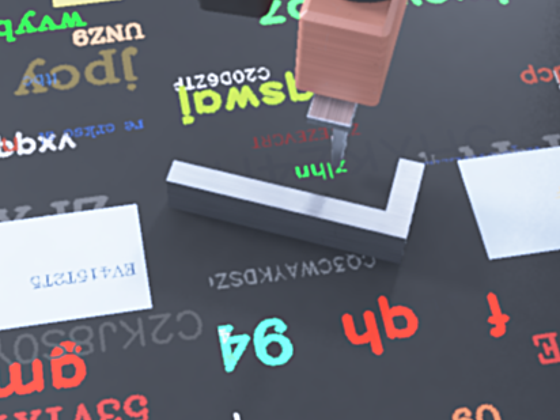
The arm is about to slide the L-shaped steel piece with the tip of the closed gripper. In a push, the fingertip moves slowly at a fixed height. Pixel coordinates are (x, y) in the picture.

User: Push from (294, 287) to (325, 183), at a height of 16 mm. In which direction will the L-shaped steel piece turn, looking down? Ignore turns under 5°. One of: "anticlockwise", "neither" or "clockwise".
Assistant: anticlockwise
